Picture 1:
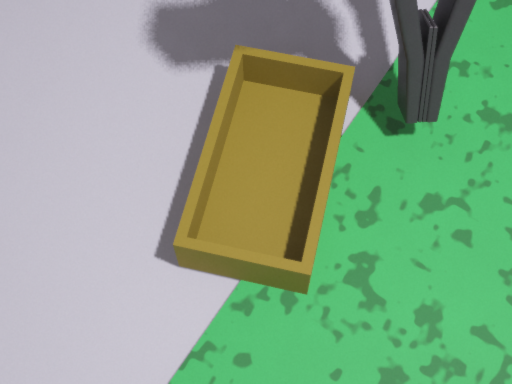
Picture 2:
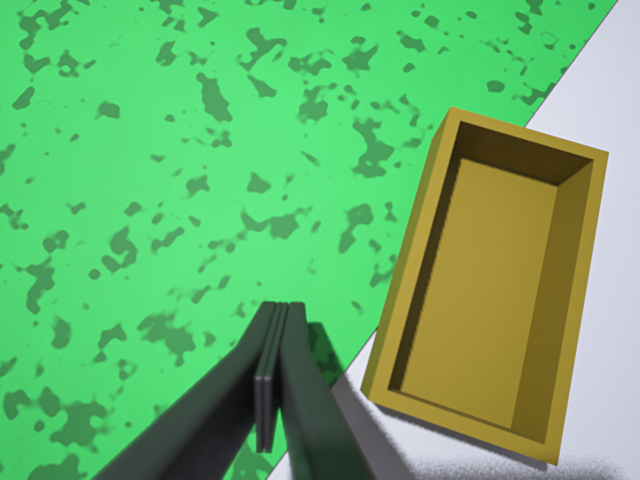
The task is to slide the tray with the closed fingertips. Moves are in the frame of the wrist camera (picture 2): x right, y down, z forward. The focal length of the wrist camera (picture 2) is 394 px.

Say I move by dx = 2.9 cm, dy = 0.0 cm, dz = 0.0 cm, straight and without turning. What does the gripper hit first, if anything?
The tray

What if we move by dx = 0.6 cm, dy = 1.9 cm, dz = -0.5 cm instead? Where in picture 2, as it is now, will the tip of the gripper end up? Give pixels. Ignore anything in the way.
(303, 401)

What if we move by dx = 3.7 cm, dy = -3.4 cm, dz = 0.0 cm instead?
(410, 211)
